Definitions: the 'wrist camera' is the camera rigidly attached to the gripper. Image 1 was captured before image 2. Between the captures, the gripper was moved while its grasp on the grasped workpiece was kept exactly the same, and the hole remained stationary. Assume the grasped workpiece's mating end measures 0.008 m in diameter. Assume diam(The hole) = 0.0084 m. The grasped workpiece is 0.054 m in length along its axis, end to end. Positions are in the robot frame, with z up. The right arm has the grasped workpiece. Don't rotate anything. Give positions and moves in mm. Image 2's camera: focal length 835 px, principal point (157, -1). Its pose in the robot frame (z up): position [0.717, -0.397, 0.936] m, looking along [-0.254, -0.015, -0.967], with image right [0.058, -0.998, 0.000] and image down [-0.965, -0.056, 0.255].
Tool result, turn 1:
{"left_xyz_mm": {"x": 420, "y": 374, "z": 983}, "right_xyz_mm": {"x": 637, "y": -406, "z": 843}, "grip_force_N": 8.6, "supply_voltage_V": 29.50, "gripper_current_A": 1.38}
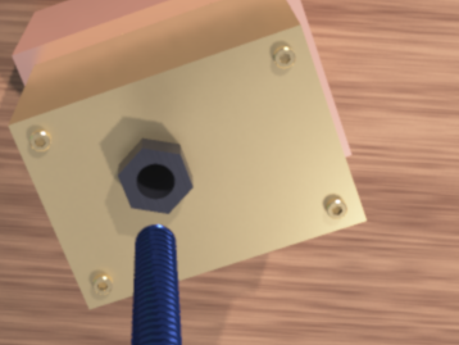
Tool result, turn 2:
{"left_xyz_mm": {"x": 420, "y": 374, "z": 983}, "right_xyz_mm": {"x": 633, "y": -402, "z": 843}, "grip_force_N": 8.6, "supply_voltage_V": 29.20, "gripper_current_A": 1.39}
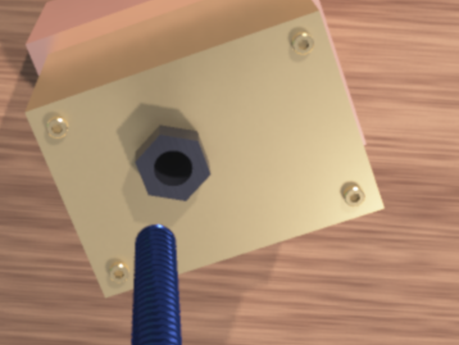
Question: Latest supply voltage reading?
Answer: 29.20 V
